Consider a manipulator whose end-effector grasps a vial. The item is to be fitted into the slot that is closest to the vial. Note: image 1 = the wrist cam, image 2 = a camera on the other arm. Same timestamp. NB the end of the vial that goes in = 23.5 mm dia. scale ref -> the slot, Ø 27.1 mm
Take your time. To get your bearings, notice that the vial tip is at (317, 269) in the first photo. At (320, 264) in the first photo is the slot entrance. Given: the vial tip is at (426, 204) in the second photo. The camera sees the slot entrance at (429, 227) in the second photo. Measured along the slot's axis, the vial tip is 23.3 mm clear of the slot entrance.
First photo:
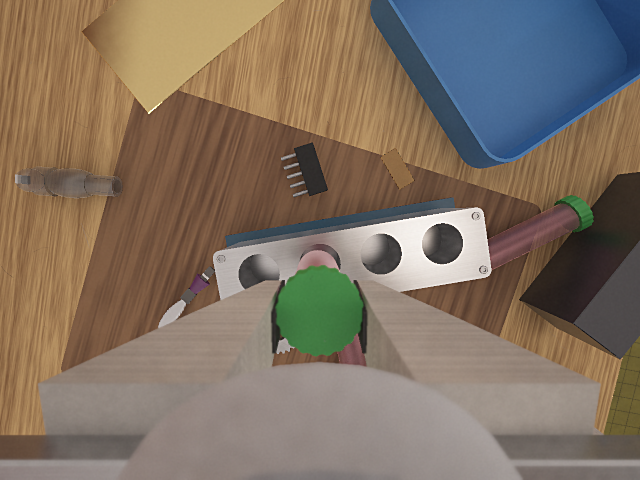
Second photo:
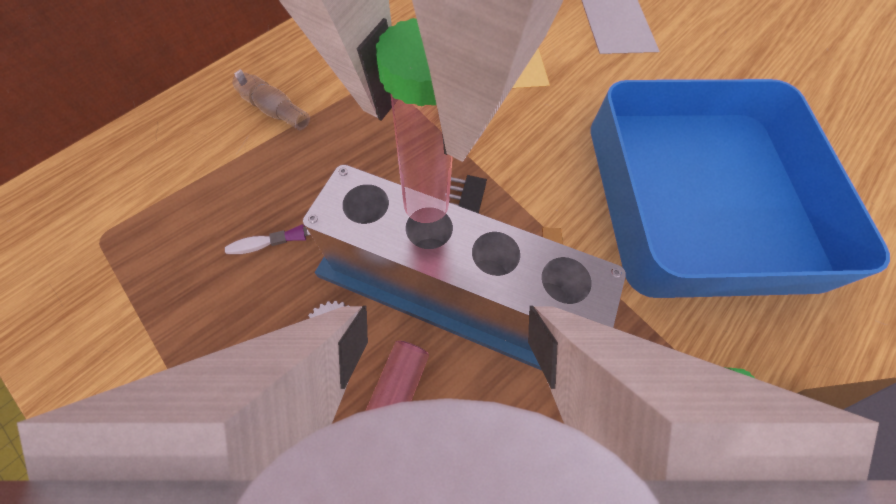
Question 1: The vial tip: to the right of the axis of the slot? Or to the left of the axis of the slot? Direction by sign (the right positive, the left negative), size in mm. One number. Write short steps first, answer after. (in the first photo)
Tip at (317, 269), slot at (320, 264)
Gap along the axis ≈ 23.3 mm
Pushed straight in, it lands at (317, 263)
Its miss has a component of 2.4 px to the left
Scale that way ≈ 1.53 px/mm
Offset = 2.4 / 1.53 = 1.6 mm
=> -1.6
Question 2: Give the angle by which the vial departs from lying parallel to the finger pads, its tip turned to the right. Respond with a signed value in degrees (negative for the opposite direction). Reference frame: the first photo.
-1
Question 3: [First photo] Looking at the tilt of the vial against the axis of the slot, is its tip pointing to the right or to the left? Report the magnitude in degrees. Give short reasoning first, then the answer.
Tip at (317, 269)
50 mm back along its center line: (318, 287)
If it were straight, that would be at (317, 289)
The difference has a component of 0.9 px to the right
At about 2.24 px/mm, that's 0.9 / 2.24 = 0.4 mm
Its back end leans asin(0.4 / 50) = 0° that way
=> 0 degrees
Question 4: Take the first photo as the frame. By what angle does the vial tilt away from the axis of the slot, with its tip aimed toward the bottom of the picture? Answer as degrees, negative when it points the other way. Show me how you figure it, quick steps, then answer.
Tip at (317, 269)
50 mm back along its center line: (318, 287)
If it were straight, that would be at (317, 289)
The difference has a component of 1.6 px toward the top of the picture
At about 2.21 px/mm, that's 1.6 / 2.21 = 0.7 mm
Its back end leans asin(0.7 / 50) = 1° that way, so its tip points toward the bottom of the picture
=> 1
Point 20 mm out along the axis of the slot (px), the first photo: (320, 269)
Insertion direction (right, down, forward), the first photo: [0.00, -0.06, 1.00]
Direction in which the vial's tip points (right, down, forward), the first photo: [-0.01, -0.05, 1.00]
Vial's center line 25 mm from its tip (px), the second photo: (425, 175)
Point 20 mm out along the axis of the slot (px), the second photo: (428, 209)
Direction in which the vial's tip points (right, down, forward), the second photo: [-0.04, 0.43, 0.90]
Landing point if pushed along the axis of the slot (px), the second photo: (427, 226)
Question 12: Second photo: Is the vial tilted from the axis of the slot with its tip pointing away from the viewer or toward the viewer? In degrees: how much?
0 degrees
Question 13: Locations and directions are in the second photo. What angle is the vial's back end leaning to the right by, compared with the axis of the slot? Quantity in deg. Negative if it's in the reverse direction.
1
